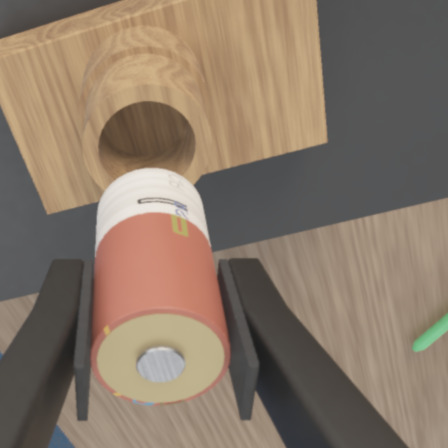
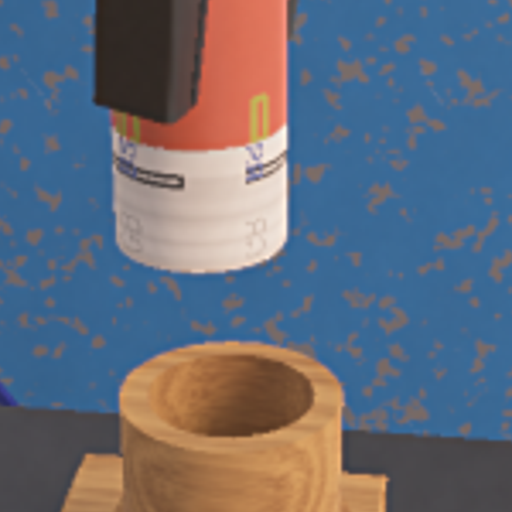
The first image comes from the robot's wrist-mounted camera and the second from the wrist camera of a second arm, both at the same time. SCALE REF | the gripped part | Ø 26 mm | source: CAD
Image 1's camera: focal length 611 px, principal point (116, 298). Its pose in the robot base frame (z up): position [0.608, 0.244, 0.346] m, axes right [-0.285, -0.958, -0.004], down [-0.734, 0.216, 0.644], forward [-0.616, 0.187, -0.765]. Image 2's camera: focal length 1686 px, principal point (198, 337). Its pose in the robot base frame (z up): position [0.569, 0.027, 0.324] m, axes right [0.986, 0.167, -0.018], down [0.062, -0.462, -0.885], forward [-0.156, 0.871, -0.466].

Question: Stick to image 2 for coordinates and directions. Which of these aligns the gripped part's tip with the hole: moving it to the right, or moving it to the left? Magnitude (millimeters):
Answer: 4.3 mm right
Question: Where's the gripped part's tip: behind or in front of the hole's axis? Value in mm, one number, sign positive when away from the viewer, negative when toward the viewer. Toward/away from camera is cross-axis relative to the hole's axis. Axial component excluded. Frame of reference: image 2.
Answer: 2.1
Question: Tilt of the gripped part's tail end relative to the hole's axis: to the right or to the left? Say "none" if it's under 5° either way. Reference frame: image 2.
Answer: none
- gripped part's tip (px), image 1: (150, 214)
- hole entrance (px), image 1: (146, 148)
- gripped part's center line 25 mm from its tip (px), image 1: (154, 277)
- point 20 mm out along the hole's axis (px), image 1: (149, 184)
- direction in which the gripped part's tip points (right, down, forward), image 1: [0.00, -0.64, 0.77]
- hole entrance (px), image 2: (230, 394)
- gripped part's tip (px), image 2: (201, 238)
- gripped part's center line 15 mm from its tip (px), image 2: (199, 146)
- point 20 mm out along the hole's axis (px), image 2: (229, 281)
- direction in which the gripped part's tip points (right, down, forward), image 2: [0.02, 0.88, 0.47]
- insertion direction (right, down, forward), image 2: [0.02, 0.88, 0.47]
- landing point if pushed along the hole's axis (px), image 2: (204, 388)
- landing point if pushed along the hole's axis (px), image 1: (146, 163)
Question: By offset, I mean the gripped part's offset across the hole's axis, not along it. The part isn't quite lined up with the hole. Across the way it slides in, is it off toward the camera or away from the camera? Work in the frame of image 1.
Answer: away
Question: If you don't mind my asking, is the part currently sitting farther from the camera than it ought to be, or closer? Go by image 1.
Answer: farther
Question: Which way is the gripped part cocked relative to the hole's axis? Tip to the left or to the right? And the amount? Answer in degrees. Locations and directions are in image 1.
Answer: 0°
